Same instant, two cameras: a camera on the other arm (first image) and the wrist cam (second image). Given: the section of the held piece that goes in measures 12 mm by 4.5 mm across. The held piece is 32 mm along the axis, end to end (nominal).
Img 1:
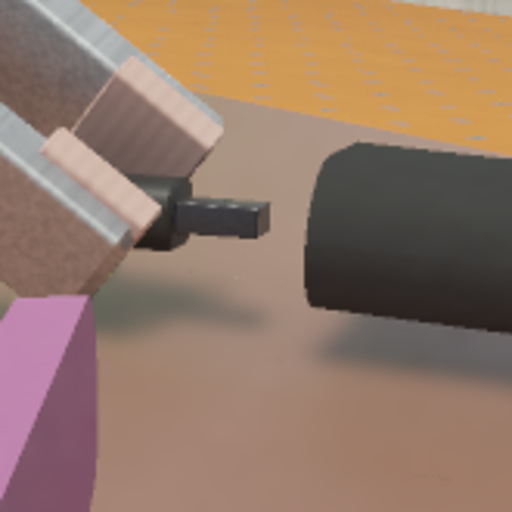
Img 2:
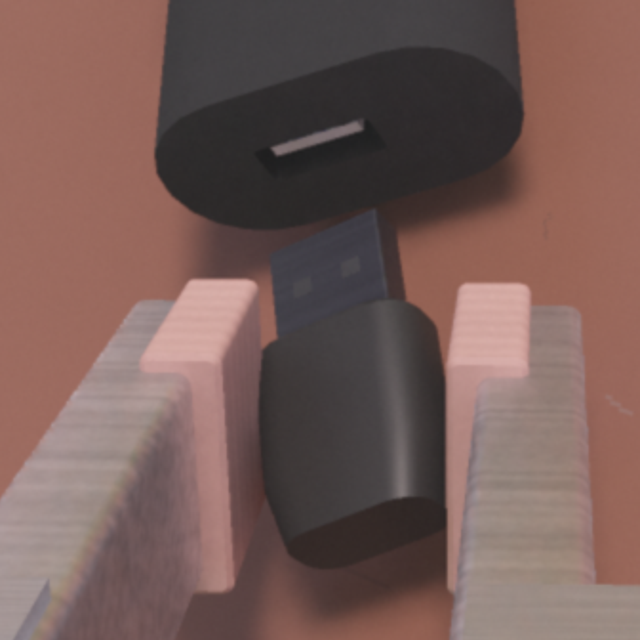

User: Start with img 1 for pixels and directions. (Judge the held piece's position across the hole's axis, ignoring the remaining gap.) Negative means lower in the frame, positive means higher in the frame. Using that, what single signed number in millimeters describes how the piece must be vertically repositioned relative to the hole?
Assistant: +1 mm

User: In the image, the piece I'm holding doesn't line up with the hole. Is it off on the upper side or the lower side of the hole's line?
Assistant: lower

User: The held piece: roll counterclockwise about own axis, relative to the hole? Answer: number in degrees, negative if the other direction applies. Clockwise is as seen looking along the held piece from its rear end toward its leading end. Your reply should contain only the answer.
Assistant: +4

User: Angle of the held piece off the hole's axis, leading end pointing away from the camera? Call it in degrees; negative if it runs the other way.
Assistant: +5

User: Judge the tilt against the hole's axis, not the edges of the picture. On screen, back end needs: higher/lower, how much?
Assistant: Higher, 3°

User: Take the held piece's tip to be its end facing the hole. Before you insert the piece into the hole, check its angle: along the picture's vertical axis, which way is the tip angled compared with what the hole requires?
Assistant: Up

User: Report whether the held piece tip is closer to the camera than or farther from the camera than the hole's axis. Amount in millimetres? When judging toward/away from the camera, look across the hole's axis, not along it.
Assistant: 1 mm closer

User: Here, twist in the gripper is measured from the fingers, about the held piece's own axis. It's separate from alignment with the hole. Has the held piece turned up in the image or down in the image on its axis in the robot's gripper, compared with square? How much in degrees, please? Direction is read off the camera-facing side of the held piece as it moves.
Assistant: 25 deg up
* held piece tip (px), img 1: (264, 220)
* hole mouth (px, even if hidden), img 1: (340, 220)
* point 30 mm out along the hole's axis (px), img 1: (140, 195)
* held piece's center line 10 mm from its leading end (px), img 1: (195, 215)
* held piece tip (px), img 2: (332, 241)
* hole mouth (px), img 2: (320, 150)
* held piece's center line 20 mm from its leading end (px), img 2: (354, 416)
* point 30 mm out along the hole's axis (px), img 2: (316, 406)
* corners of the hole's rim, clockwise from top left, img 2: (252, 152), (366, 117), (388, 148), (276, 181)
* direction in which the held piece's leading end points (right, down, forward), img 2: [-0.18, -0.80, 0.57]
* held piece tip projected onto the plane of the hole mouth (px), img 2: (333, 154)
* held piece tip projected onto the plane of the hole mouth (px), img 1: (338, 229)
